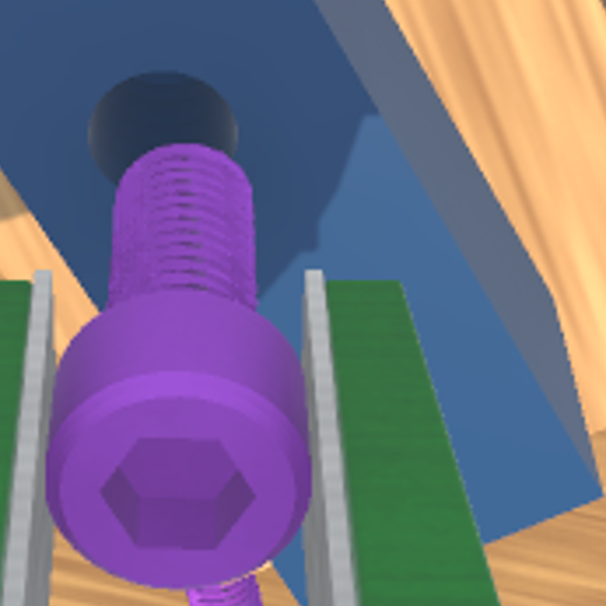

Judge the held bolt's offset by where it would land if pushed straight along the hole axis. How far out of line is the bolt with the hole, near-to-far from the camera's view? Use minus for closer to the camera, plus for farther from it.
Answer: +4 mm
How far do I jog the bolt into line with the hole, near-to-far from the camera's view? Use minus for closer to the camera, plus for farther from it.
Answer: -4 mm
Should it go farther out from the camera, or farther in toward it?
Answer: Farther in toward the camera, 4 mm.
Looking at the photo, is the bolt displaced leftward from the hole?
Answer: No
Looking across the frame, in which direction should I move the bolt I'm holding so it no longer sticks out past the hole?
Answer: To the left.
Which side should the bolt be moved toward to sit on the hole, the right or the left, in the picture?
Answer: left
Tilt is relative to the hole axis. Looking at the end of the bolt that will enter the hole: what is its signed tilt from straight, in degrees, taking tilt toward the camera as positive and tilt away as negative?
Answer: -3°
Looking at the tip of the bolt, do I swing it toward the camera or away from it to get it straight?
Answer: Toward
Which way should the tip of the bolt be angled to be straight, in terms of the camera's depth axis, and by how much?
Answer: Toward the camera, 3°
